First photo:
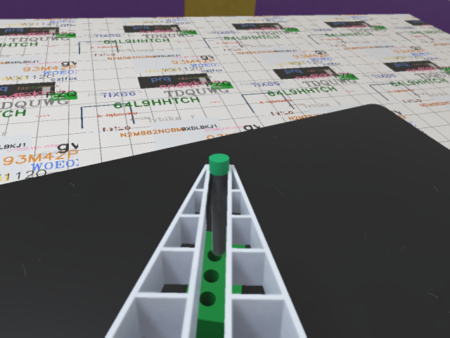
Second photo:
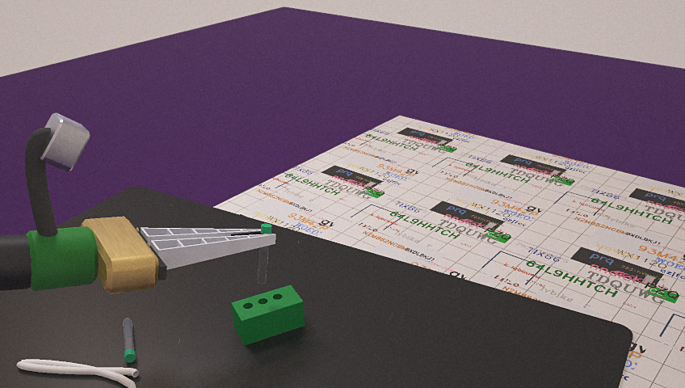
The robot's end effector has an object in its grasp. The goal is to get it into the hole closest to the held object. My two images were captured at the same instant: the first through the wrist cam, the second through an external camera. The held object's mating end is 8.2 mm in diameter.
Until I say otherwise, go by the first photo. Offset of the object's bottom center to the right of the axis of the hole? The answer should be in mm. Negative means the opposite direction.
3
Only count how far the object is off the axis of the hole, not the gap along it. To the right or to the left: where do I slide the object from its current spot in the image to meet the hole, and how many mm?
To the left, 3 mm
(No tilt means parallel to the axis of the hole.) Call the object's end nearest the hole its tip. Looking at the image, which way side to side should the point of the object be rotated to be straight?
Left
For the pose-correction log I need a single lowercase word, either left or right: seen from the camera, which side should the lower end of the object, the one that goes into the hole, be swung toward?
left
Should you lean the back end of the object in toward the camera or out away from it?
toward
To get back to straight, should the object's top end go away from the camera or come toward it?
Toward
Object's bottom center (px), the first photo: (219, 251)
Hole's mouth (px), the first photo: (211, 275)
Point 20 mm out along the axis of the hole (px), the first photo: (213, 255)
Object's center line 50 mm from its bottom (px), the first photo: (219, 172)
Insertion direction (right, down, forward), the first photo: [-0.08, 0.77, 0.63]
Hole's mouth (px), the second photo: (262, 301)
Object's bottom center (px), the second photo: (261, 282)
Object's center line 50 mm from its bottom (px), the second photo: (265, 233)
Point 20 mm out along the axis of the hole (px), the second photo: (261, 284)
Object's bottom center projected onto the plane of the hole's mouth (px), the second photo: (263, 303)
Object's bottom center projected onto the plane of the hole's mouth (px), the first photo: (216, 277)
